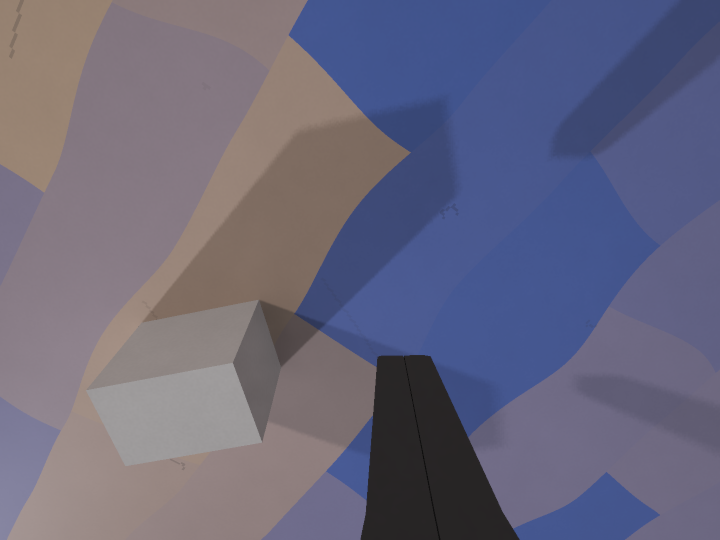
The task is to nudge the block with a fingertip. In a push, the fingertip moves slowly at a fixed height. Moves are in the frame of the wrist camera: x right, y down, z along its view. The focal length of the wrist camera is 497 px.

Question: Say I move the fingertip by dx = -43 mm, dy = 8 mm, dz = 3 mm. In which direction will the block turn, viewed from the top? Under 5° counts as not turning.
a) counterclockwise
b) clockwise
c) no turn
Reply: c

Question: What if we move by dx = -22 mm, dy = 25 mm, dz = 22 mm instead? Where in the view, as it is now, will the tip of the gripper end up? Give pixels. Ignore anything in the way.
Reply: (317, 436)

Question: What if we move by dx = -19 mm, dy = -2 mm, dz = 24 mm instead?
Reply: (328, 342)
